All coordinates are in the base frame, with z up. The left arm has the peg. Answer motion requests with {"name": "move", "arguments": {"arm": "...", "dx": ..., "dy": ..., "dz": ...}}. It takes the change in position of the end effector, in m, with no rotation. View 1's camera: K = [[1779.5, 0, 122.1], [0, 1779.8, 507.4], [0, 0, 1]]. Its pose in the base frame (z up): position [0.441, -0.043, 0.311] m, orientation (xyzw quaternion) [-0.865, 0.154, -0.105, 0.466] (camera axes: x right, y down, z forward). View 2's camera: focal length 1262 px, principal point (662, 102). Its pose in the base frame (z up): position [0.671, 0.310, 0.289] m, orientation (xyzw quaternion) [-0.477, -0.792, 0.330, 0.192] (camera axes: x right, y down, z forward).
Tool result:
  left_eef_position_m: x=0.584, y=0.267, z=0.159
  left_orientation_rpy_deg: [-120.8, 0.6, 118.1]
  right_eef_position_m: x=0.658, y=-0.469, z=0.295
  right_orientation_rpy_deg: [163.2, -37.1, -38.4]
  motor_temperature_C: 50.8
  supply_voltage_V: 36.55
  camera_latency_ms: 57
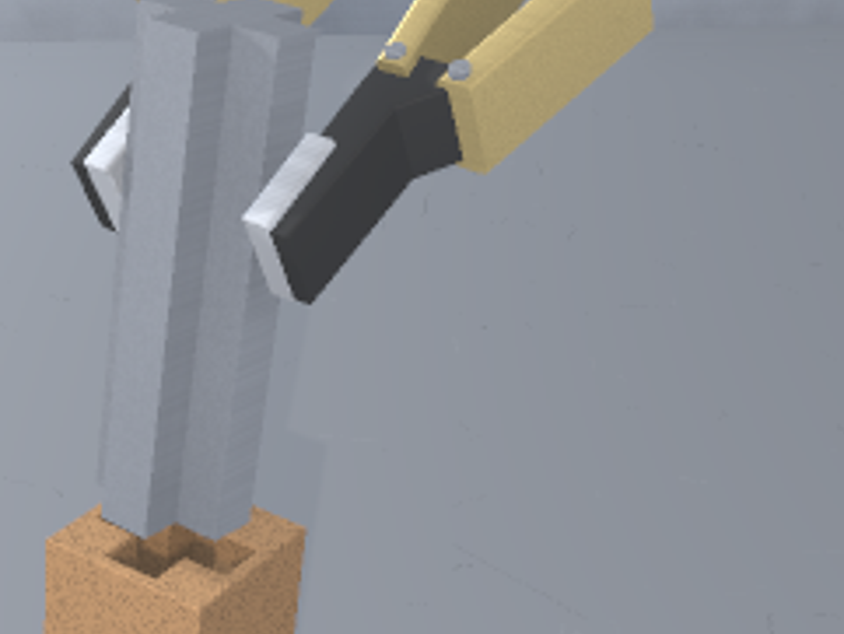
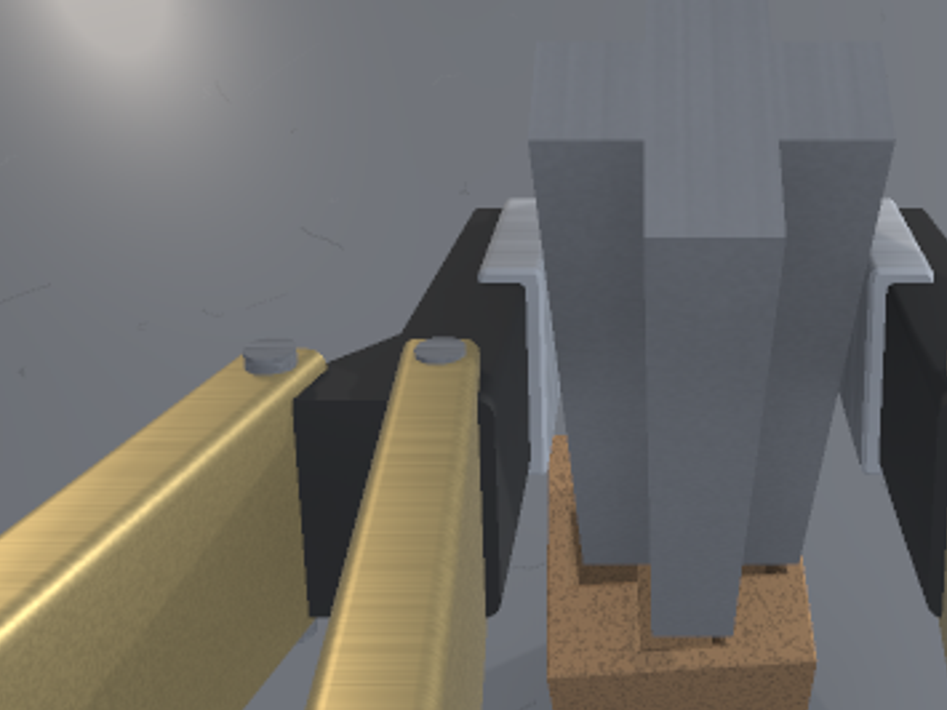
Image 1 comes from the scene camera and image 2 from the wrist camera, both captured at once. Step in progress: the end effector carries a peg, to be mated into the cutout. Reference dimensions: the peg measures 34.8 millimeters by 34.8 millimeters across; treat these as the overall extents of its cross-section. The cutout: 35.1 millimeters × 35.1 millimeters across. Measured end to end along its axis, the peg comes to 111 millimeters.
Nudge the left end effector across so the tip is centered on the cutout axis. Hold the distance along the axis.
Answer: {"name": "move", "arguments": {"arm": "left", "dx": 0.001, "dy": -0.003, "dz": 0.000}}

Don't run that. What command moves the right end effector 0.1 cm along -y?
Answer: {"name": "move", "arguments": {"arm": "right", "dx": 0.000, "dy": -0.001, "dz": 0.000}}
